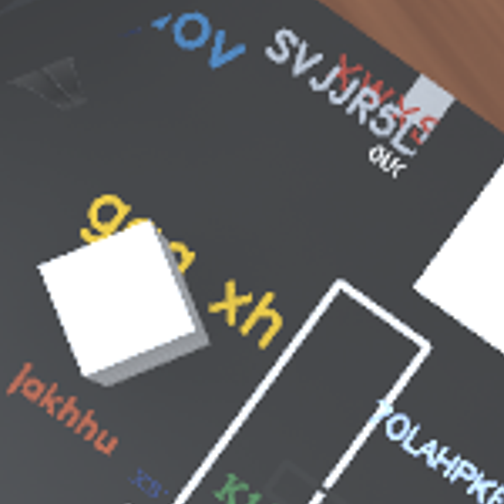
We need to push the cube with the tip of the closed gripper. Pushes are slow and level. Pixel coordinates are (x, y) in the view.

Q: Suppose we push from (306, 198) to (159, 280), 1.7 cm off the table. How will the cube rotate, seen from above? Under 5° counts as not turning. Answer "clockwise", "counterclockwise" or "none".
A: none
